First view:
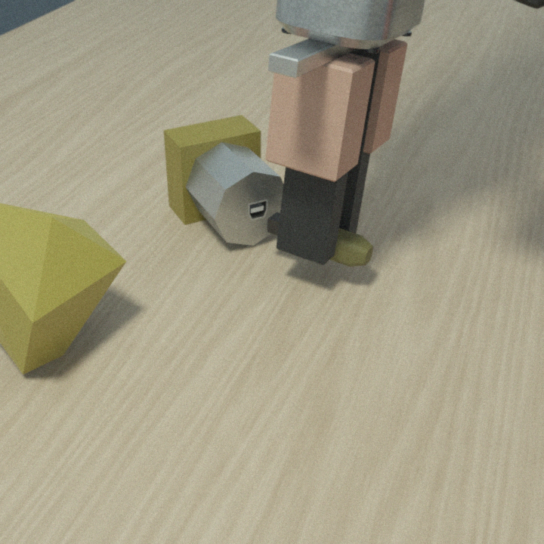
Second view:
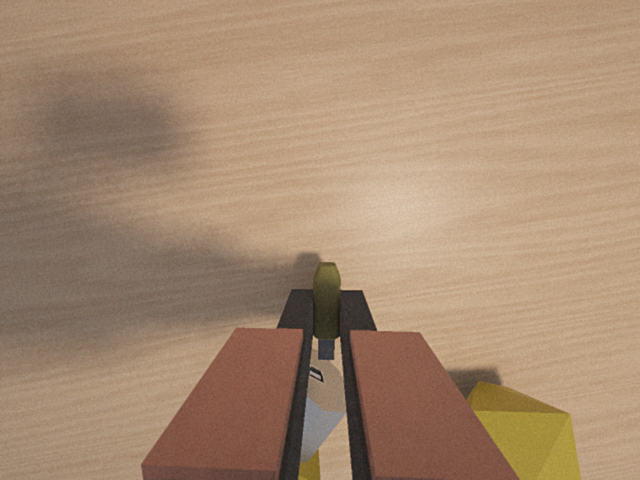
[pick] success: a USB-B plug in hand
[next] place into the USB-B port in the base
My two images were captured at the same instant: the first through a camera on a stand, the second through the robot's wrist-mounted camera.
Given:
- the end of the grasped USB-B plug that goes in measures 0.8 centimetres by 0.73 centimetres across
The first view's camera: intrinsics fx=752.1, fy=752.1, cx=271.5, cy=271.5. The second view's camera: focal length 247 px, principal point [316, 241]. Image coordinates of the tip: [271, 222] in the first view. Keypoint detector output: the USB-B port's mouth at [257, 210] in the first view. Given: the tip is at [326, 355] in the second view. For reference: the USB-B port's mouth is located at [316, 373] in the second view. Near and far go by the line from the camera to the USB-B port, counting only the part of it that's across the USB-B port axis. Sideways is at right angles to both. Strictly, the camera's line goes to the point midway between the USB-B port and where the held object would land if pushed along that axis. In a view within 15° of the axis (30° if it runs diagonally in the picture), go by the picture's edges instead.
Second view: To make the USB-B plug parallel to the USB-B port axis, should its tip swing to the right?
no

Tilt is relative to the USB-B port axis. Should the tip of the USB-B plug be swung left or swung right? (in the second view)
It should be swung left.

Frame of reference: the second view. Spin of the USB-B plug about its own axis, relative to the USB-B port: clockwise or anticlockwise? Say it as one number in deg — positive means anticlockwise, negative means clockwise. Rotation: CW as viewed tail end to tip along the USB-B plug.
-7

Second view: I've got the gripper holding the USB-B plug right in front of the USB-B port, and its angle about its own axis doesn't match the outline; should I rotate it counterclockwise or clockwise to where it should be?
Rotate it 7° counterclockwise.

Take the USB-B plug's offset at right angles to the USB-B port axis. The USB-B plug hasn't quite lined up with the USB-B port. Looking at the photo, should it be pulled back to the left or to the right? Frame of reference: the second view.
It should be pulled back to the right.

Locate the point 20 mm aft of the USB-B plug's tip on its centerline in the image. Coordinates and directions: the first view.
[311, 236]

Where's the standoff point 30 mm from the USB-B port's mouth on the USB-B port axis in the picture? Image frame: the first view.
[290, 242]

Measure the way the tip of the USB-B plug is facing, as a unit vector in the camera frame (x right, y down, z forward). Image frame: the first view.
[-0.88, -0.32, 0.36]

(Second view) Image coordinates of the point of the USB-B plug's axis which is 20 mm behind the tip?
[326, 317]

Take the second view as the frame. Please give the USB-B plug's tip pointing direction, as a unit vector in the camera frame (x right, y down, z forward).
[0.00, 0.98, 0.18]

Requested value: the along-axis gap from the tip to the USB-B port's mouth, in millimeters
10.7

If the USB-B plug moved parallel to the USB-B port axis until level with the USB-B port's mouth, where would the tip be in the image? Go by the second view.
[314, 371]

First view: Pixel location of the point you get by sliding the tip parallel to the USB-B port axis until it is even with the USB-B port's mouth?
[260, 211]

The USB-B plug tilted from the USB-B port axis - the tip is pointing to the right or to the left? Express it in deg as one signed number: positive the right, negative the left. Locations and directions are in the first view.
-24

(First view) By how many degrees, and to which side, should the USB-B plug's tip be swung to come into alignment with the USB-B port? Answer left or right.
24 degrees, right
